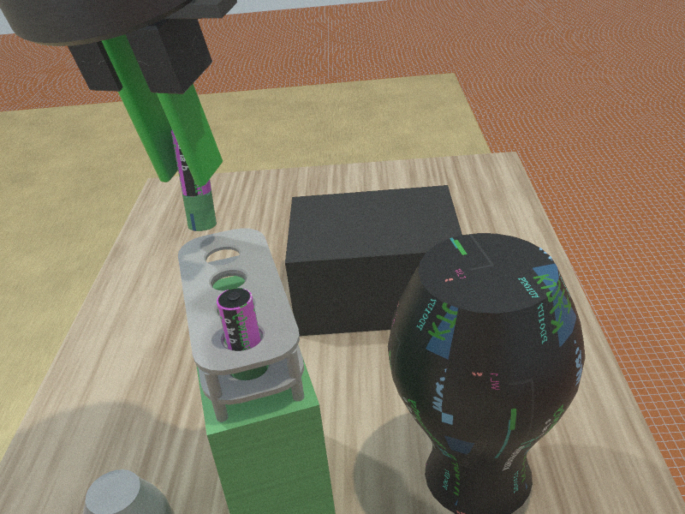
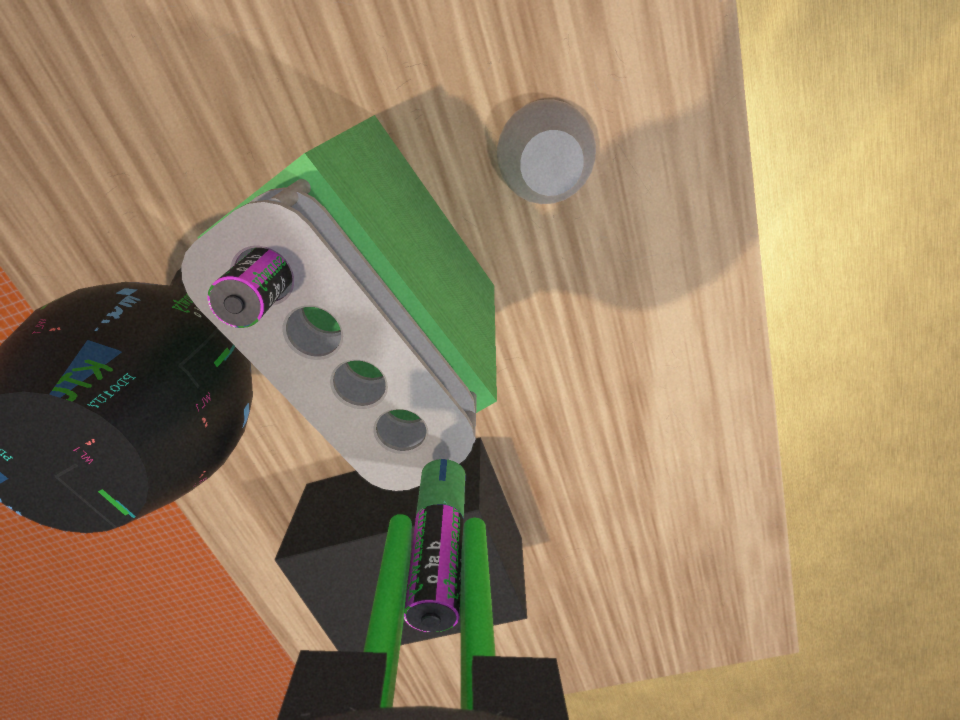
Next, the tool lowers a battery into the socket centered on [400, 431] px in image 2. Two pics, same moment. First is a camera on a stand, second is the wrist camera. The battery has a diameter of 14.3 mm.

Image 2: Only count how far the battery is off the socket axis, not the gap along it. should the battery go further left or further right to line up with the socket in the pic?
further left
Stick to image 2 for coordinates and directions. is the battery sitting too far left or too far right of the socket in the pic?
too far right
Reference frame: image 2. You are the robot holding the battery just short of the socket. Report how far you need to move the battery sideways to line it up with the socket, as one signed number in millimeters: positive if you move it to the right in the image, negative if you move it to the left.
-16 mm
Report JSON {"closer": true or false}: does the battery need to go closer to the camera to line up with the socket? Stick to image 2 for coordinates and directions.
{"closer": true}
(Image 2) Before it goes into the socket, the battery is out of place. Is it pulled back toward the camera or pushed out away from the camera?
Pushed out
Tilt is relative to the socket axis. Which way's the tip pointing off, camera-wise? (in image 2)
Toward the camera.
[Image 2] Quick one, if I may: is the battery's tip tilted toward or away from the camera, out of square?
Toward
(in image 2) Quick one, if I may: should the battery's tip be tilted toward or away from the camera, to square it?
Away
